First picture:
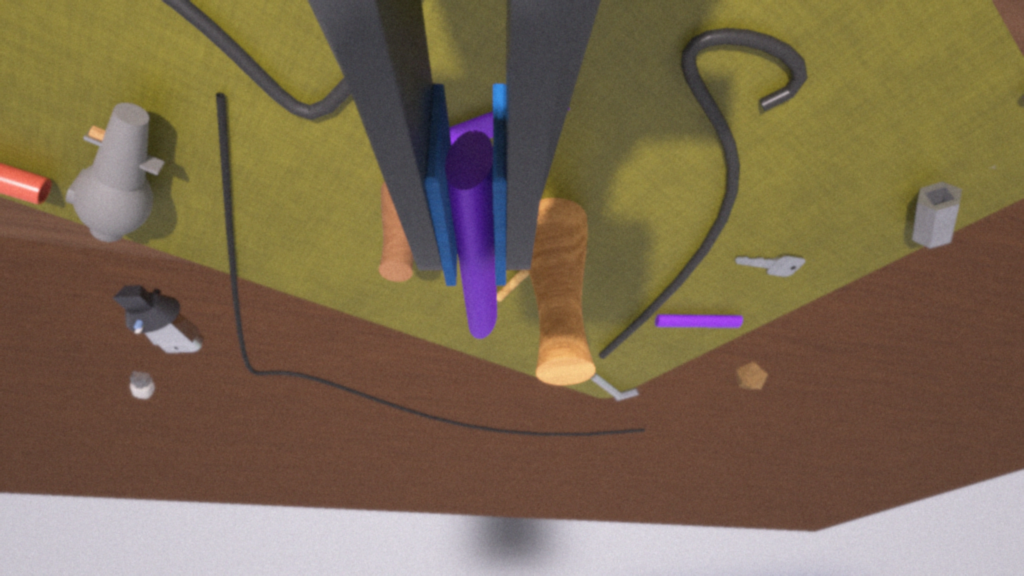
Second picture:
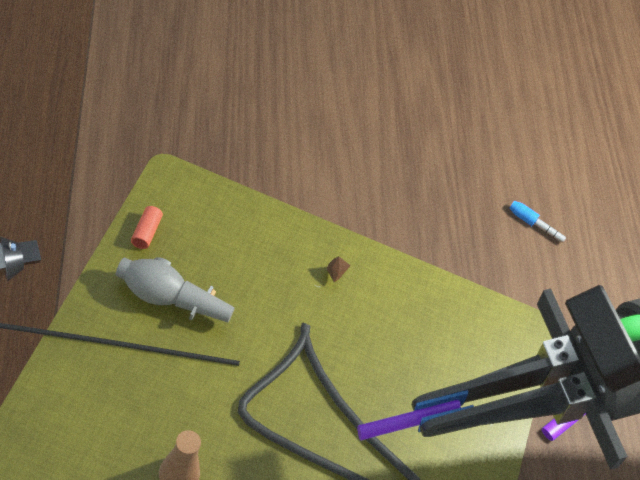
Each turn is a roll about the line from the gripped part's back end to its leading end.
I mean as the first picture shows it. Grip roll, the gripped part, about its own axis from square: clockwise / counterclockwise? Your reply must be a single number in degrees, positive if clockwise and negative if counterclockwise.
11.0
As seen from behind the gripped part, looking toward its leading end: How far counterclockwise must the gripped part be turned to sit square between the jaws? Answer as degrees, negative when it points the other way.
11.0
